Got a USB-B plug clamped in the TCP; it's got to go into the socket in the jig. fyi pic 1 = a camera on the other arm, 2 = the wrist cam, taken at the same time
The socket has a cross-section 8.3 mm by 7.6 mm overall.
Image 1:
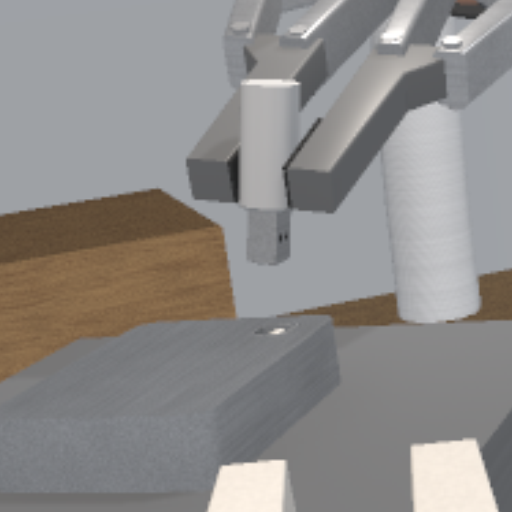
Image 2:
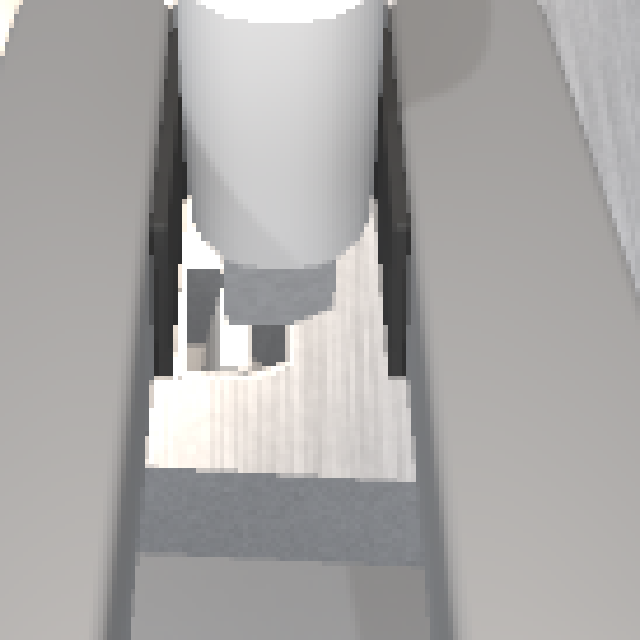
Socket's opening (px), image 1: x=274, y=329
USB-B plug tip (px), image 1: x=267, y=260
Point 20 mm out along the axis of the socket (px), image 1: x=260, y=240
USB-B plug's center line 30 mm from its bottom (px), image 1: x=269, y=123
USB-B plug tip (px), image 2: x=280, y=271
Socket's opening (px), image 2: x=236, y=322
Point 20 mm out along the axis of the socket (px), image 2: x=278, y=178
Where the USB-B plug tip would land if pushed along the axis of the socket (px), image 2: x=248, y=371
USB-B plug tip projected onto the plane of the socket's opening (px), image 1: x=276, y=324
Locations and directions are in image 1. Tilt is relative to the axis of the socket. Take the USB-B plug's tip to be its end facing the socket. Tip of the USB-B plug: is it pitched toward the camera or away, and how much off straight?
Away, 2°
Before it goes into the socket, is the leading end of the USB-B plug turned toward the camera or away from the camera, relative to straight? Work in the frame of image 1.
away
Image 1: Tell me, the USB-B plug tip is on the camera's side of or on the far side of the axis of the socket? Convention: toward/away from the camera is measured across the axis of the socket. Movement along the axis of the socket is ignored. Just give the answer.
Far side
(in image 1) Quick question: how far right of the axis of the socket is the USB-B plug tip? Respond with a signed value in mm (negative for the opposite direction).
0.7
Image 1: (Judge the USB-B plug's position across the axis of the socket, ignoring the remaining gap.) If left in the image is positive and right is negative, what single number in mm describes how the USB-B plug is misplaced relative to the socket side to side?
-0.7 mm
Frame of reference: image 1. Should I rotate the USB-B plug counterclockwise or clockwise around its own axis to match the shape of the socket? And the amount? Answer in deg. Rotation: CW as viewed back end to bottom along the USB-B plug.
Counterclockwise, 1 degree
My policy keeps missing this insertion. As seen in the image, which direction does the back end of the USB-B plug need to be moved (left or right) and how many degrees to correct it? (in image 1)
Left, 9 degrees
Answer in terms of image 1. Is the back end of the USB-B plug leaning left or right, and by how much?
Right, 9°
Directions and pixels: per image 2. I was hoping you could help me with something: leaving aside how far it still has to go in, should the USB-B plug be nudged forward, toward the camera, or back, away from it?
back
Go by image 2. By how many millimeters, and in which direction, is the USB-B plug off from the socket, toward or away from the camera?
3.5 mm toward the camera
